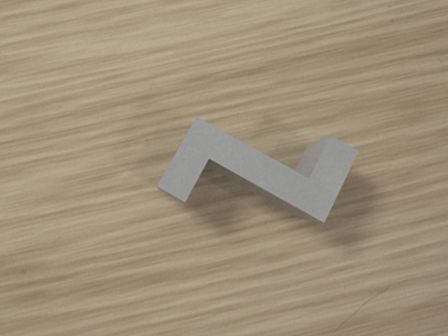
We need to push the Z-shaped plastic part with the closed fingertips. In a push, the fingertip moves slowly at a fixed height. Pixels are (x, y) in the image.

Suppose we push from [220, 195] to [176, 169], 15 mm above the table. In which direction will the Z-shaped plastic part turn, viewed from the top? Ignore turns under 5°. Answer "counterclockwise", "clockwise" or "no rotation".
clockwise
